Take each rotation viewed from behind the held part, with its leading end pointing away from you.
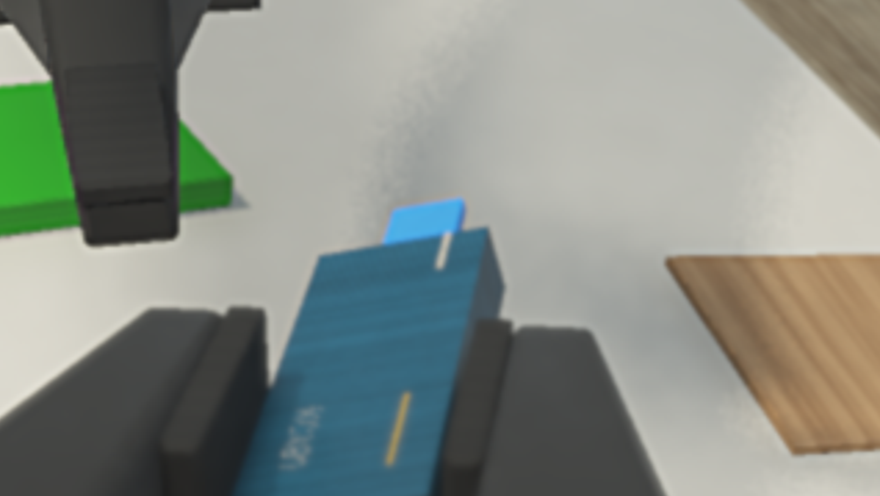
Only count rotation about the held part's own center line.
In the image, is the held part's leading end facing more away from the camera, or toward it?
Away
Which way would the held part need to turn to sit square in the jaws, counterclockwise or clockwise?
Clockwise
